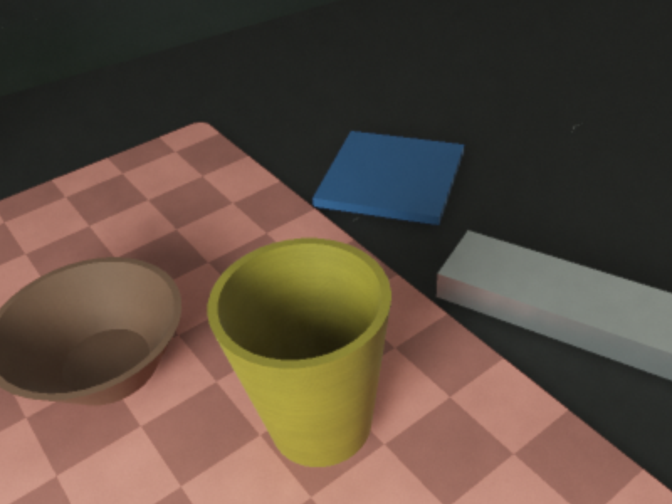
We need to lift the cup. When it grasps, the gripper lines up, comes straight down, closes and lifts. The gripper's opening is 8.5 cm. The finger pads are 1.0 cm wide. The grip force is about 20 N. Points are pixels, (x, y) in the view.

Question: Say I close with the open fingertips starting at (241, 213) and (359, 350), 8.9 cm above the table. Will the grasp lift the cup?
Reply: No.
